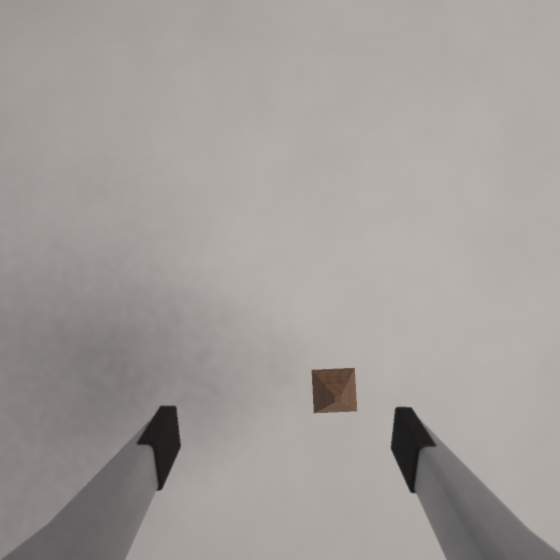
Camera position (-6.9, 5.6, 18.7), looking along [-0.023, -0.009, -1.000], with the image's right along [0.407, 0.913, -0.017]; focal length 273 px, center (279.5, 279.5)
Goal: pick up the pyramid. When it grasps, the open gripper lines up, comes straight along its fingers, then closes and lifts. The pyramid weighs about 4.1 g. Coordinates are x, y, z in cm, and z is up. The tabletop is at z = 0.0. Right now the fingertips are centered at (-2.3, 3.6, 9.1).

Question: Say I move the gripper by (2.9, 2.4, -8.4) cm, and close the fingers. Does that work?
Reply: No

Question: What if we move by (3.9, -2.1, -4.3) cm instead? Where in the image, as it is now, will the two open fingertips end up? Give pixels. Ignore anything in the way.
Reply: (206, 469) and (353, 471)

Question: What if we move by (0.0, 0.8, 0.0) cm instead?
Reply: (200, 417) and (413, 418)

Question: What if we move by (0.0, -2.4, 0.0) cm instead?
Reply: (117, 453) and (329, 455)

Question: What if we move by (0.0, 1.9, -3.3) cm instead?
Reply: (243, 373) and (401, 374)

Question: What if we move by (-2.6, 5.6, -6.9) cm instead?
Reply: (289, 289) and (413, 289)

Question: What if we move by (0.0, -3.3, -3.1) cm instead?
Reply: (140, 420) and (299, 421)

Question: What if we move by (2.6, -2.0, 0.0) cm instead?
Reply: (157, 517) and (370, 519)

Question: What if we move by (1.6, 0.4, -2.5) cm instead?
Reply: (223, 427) and (393, 428)
